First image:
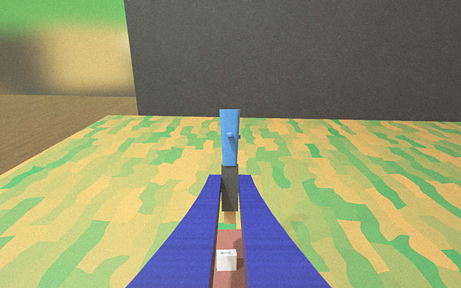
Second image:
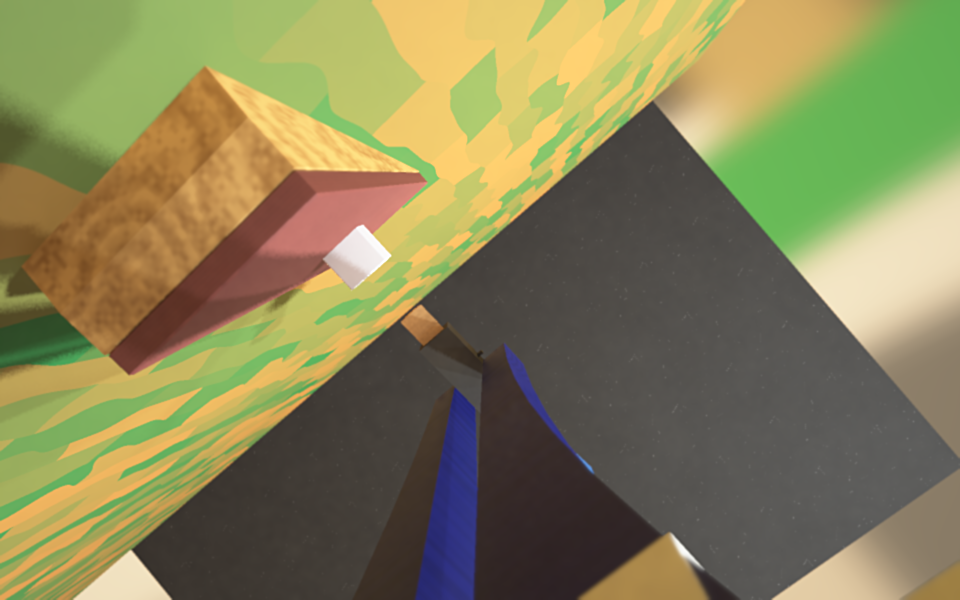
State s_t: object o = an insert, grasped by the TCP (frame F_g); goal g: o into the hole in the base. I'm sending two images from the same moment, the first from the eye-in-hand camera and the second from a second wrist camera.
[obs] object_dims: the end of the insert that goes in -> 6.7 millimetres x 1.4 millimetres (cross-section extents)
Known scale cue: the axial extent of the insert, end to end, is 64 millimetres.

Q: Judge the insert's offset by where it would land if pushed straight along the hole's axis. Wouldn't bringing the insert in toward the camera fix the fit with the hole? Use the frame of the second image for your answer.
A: Yes
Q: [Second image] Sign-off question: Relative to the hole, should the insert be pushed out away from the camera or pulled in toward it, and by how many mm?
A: In toward the camera, 8.1 mm
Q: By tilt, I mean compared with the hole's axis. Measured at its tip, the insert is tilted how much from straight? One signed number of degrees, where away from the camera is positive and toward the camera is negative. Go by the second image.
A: -4°
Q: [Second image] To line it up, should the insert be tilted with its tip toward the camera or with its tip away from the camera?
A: Tilt it 4° with its tip away from the camera.
